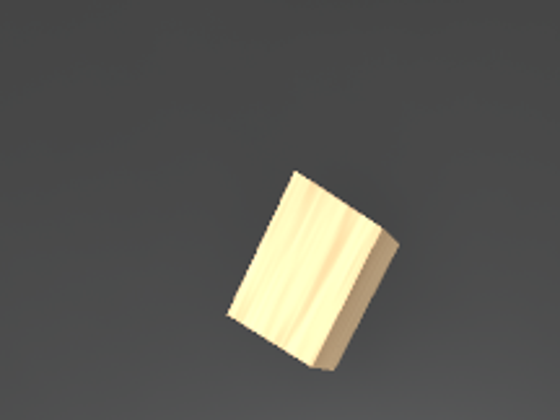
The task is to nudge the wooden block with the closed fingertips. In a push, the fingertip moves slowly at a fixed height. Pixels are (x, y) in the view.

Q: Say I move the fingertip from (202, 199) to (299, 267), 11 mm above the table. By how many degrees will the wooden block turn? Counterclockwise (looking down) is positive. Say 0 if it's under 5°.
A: 0
